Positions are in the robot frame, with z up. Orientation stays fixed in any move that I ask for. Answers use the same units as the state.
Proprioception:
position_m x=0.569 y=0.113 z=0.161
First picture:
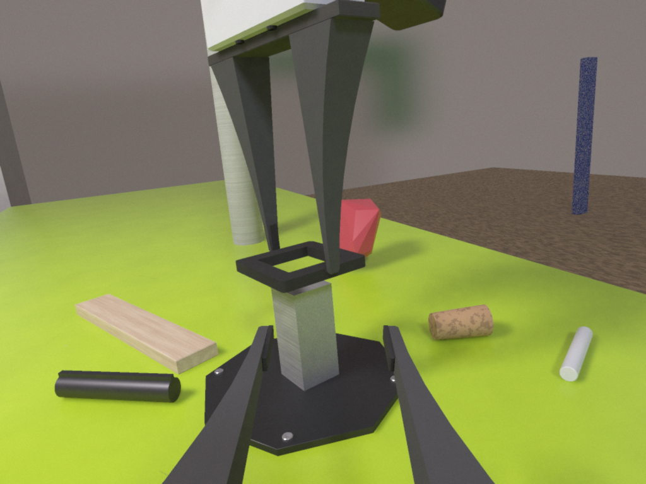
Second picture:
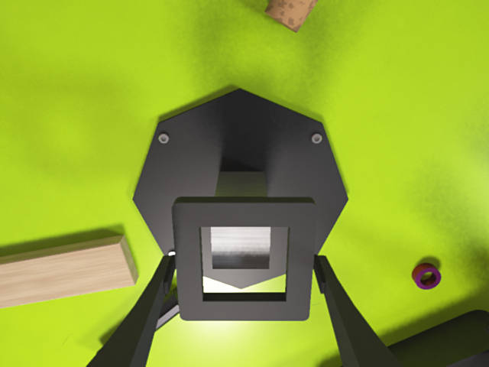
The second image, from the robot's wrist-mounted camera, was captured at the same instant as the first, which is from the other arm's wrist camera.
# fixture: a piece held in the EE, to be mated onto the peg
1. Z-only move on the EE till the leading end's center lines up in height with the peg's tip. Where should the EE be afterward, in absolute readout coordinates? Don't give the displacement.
x=0.569 y=0.113 z=0.151
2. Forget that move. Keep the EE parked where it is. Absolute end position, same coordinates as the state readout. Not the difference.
x=0.569 y=0.113 z=0.161
